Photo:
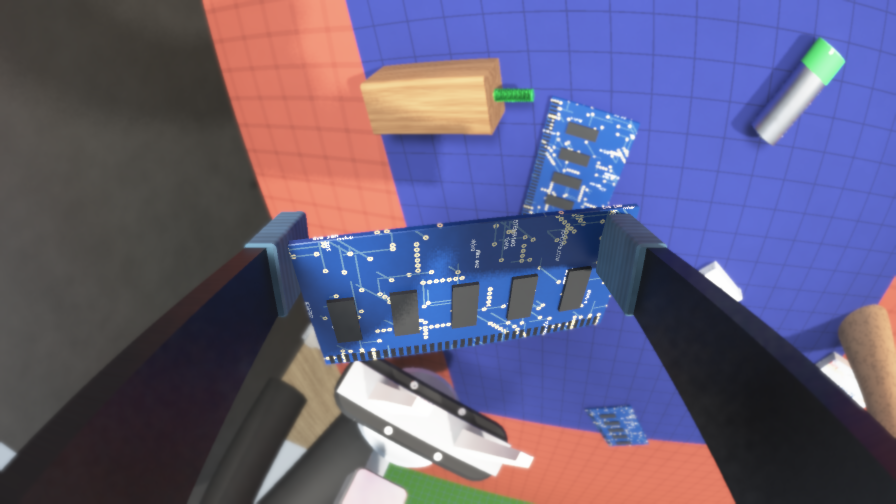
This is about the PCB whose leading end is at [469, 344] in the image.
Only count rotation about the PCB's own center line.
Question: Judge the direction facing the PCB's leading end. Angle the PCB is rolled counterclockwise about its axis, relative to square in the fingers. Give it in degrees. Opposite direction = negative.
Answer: -10.2
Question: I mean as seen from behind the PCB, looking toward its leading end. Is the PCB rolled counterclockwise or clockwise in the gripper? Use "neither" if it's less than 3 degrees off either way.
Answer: counterclockwise
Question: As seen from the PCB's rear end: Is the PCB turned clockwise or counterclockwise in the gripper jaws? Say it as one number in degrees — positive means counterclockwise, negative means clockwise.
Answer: 10.2
